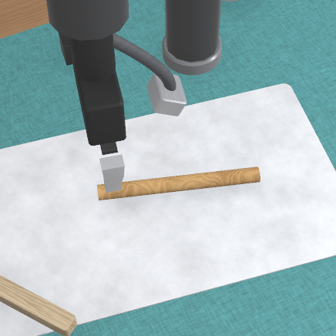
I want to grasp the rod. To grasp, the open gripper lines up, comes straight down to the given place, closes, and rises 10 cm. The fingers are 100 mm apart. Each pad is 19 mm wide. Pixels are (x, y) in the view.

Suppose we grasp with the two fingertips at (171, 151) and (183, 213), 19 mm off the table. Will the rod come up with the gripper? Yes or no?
No
